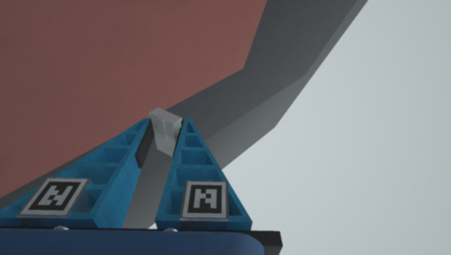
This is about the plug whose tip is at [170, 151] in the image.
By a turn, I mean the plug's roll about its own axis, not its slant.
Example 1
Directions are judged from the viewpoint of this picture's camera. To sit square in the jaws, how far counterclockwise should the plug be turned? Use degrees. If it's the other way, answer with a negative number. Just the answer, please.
32
